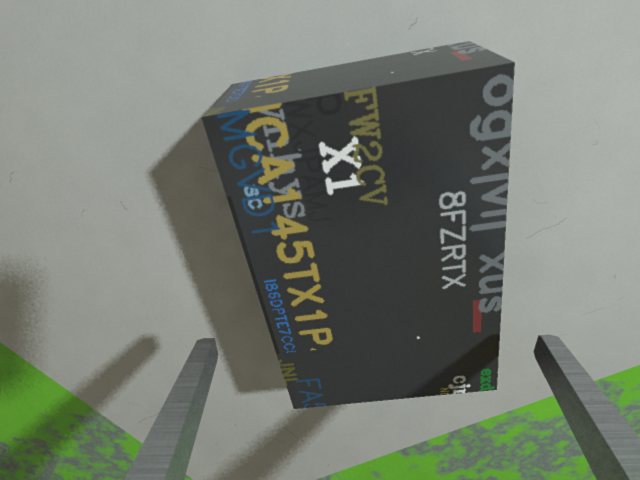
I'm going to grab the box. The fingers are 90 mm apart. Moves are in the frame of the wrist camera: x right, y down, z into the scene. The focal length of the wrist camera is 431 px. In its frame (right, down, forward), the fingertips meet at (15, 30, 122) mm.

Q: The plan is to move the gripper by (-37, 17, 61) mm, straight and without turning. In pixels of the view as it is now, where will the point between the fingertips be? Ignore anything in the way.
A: (269, 350)

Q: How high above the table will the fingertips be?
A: 4 mm

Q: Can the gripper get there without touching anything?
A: No.

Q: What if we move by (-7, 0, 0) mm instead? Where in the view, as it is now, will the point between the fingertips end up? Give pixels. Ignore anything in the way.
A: (348, 344)

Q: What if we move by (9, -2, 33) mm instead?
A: (388, 315)
